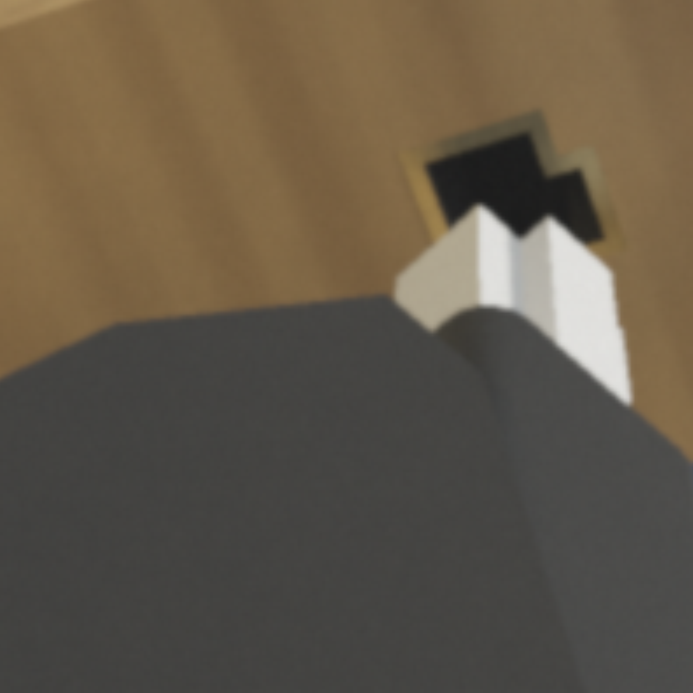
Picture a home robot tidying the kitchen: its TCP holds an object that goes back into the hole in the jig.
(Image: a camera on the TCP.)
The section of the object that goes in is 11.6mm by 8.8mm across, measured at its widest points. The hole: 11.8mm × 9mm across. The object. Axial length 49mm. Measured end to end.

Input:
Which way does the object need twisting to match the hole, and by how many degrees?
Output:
Clockwise, 26°
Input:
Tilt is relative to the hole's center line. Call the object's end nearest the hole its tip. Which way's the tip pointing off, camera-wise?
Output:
Toward the camera.
